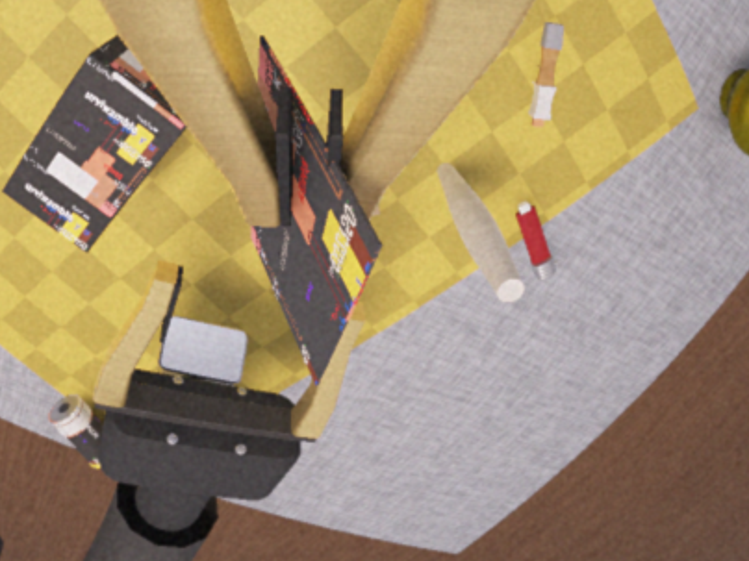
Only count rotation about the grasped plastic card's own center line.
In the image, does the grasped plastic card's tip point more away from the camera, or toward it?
away
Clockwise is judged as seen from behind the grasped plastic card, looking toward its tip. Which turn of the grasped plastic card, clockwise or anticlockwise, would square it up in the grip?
clockwise
